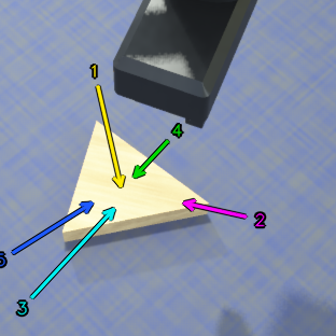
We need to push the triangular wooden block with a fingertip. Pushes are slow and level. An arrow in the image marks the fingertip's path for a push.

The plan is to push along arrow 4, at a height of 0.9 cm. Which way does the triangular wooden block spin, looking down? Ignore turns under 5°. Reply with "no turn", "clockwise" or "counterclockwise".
no turn
